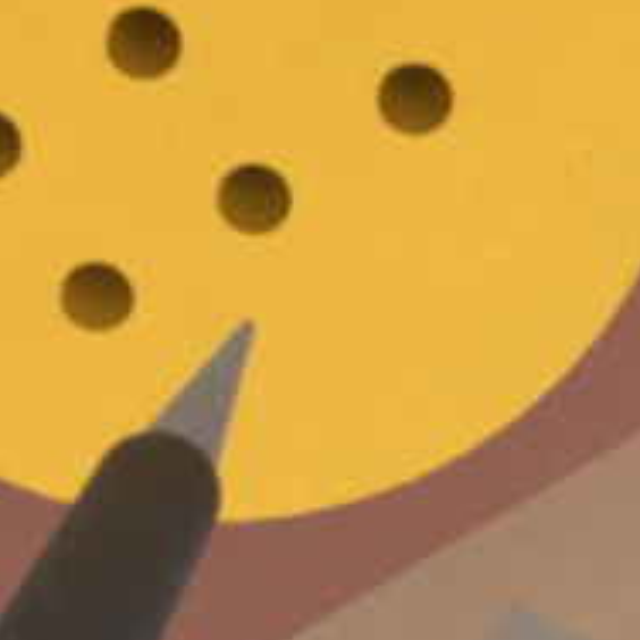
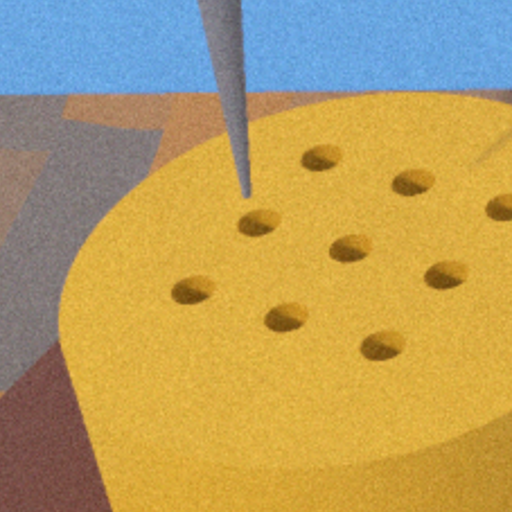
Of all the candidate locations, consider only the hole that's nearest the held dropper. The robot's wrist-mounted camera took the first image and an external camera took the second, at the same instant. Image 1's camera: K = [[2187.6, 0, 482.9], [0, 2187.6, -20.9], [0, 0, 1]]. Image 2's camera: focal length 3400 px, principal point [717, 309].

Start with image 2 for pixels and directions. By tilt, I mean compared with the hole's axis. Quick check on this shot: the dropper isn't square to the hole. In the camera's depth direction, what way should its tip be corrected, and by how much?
Away from the camera, 4°

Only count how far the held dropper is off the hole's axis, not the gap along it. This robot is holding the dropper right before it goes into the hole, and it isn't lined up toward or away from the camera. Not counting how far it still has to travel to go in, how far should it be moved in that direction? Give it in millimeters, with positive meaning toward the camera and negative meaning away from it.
-2.2 mm

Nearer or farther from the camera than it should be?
nearer

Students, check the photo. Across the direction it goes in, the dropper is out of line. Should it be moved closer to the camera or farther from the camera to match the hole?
Farther

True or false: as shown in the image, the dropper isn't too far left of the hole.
False

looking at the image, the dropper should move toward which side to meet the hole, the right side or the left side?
the right side

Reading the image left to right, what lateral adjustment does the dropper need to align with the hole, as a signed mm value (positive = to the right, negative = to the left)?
+1.1 mm

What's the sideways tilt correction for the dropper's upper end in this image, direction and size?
Left, 5°
